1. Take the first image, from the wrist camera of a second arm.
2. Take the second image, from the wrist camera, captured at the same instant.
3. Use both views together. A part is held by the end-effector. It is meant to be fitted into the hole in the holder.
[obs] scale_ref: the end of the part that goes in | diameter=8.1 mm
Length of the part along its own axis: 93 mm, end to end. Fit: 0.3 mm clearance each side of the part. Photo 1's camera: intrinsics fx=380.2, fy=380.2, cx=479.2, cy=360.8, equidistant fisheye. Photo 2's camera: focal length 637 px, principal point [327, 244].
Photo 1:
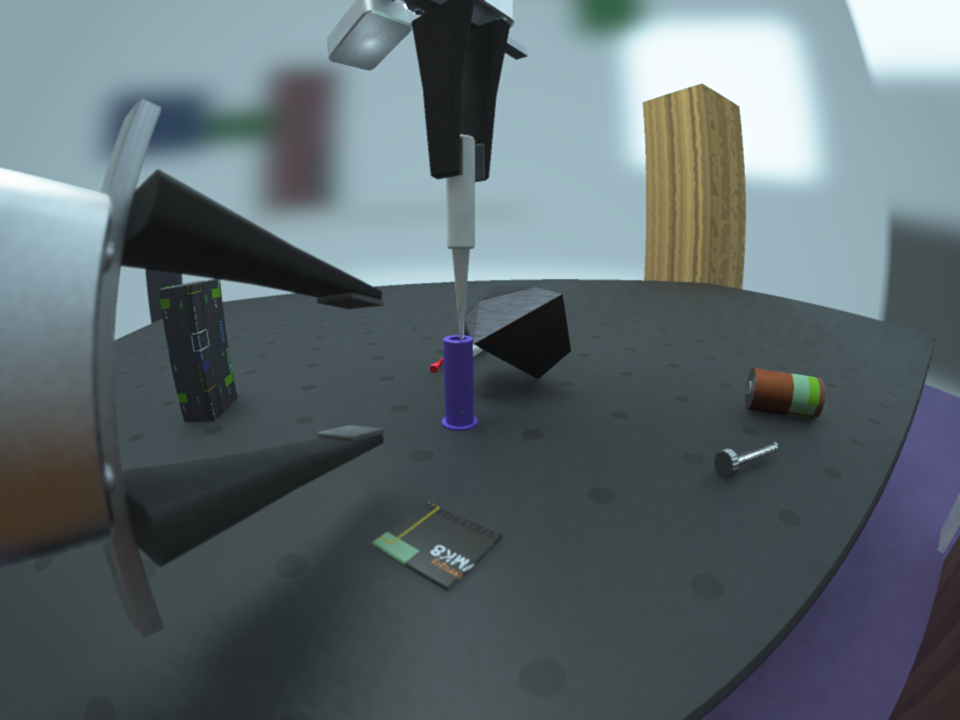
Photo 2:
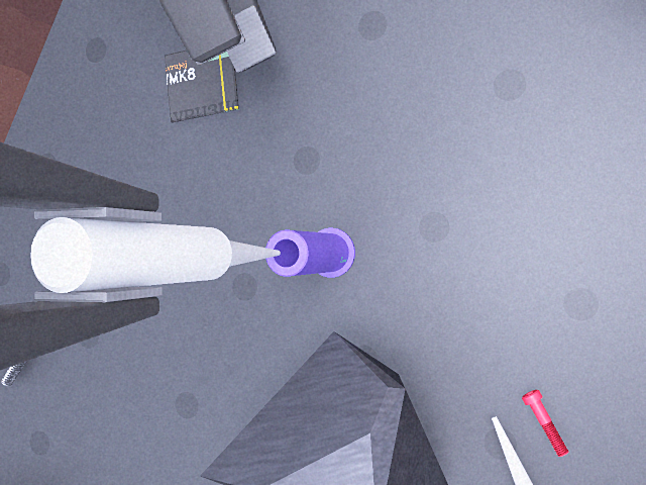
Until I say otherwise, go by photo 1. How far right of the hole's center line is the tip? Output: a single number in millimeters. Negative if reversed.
+1.9

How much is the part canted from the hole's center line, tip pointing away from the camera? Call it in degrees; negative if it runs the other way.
0.0

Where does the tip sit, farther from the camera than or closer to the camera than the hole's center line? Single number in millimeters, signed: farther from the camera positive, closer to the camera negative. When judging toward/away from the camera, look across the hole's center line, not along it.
-1.9

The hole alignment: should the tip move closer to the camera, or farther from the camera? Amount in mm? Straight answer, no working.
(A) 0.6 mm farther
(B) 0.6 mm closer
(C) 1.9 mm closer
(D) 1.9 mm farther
D

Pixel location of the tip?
[461, 338]

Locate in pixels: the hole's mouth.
[457, 338]

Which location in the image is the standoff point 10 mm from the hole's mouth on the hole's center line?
[457, 317]

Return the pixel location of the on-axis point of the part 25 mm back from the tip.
[461, 285]

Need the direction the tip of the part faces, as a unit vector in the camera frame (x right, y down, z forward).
[0.00, 0.96, 0.29]

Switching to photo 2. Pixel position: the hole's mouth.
[286, 253]

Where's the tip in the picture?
[277, 252]

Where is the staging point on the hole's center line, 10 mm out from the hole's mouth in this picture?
[272, 253]

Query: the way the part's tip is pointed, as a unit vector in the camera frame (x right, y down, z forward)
[0.32, 0.01, 0.95]

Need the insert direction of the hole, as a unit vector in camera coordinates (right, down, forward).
[0.32, 0.01, 0.95]

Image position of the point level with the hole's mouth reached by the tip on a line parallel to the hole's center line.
[278, 252]

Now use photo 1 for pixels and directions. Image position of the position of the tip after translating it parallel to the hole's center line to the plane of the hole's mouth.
[461, 339]
